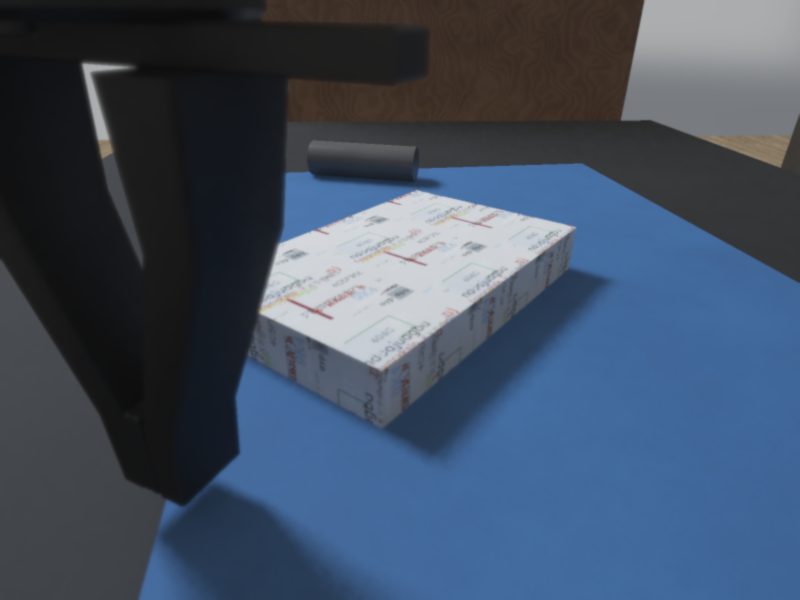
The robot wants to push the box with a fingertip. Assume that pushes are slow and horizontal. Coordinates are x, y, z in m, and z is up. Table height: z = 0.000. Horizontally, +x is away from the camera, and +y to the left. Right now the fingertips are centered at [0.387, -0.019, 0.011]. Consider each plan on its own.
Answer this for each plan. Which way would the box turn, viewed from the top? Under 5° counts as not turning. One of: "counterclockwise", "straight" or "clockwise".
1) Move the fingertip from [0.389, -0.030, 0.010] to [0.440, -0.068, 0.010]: counterclockwise
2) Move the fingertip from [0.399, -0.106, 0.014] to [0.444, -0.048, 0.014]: clockwise
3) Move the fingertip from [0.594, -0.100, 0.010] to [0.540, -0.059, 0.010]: counterclockwise
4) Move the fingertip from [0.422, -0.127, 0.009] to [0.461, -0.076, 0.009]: clockwise
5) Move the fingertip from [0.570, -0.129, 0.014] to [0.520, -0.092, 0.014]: straight
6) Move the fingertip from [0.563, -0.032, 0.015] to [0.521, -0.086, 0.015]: clockwise
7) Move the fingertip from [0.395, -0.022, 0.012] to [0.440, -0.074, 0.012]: counterclockwise
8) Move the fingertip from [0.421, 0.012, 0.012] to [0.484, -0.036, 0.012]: clockwise
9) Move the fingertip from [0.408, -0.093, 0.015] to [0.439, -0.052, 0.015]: clockwise
